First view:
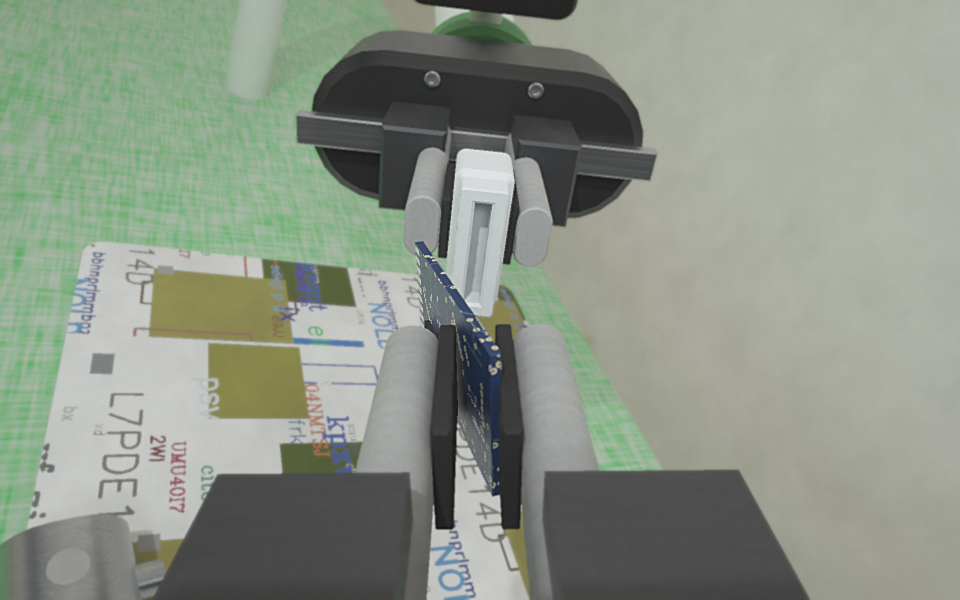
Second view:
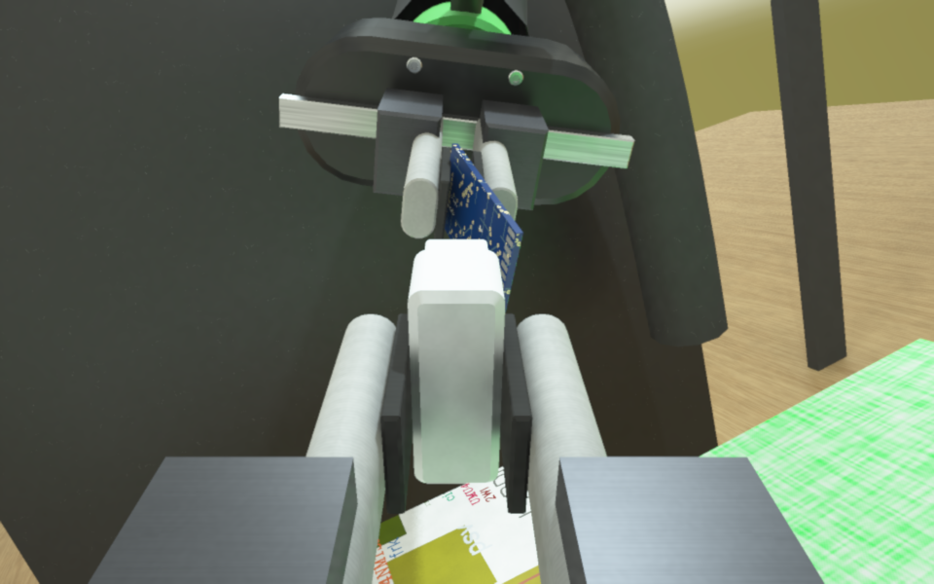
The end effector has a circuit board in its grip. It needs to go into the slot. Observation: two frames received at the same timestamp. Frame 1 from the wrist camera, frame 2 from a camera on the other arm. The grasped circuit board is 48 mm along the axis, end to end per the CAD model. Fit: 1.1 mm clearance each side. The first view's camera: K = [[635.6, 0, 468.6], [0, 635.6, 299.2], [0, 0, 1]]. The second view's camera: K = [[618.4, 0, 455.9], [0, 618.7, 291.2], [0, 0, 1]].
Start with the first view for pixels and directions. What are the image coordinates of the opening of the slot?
(477, 256)
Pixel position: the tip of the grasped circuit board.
(422, 295)
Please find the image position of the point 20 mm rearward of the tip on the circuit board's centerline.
(446, 338)
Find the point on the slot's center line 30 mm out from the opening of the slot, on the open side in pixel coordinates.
(477, 329)
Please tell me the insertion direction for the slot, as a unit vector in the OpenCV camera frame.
[0.01, -0.51, 0.86]
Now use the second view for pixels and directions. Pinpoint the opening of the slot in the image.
(456, 320)
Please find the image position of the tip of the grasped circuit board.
(509, 281)
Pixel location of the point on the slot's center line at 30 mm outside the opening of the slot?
(456, 256)
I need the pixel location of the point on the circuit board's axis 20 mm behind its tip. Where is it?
(480, 235)
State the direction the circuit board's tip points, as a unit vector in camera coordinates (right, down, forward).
[0.27, 0.56, -0.78]
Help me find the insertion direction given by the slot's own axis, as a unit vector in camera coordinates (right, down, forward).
[0.00, 0.45, -0.89]
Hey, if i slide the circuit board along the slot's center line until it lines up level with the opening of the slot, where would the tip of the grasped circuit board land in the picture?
(516, 325)
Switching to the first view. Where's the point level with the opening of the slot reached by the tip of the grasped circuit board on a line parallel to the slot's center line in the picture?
(428, 255)
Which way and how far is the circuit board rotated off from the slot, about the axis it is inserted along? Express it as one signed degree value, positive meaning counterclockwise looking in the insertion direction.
+7°
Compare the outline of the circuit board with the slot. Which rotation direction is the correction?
Clockwise
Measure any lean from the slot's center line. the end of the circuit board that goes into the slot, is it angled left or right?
left
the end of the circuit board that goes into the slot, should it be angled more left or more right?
right
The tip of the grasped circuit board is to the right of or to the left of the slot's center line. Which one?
Left
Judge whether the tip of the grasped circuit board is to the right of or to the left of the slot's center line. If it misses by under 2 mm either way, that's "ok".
Left
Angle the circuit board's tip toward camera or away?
toward
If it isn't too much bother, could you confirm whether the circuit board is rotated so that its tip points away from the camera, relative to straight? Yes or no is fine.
Yes
